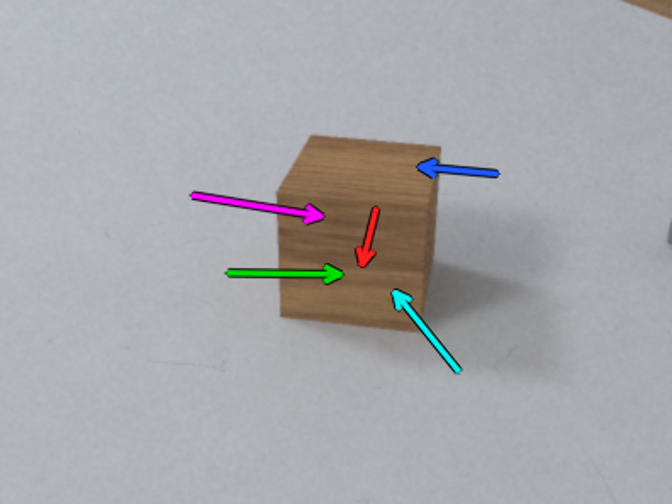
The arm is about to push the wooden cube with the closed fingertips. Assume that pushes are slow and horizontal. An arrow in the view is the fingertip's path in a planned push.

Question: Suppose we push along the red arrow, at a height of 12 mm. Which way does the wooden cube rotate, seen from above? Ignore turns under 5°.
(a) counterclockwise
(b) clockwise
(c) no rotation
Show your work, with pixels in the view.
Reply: The push goes from (375, 209) to (362, 264).
In the view, it goes mostly down.
The center of mass is at (362, 229). Projected to the push's height, it's at (362, 263).
The push's line passes through the center of mass.
Pushing down, through the center of mass, slides it with almost no turn.
Answer: c
